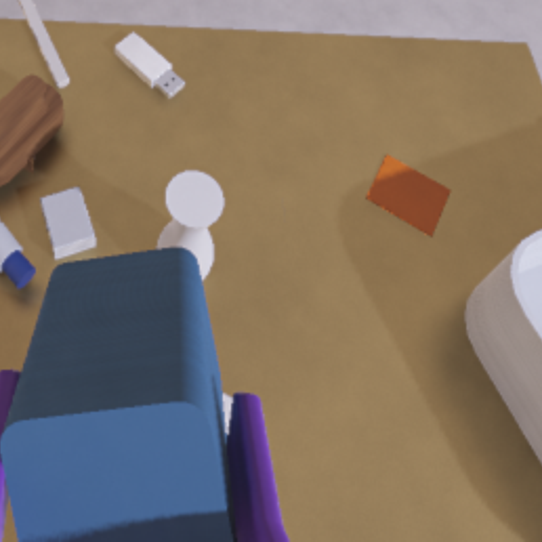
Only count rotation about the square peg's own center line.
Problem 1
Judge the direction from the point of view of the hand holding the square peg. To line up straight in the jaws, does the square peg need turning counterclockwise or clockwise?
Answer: clockwise

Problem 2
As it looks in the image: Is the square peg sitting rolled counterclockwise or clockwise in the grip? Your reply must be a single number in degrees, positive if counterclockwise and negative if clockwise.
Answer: 15

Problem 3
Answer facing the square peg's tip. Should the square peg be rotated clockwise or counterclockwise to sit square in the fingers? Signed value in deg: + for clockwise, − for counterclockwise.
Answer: -15
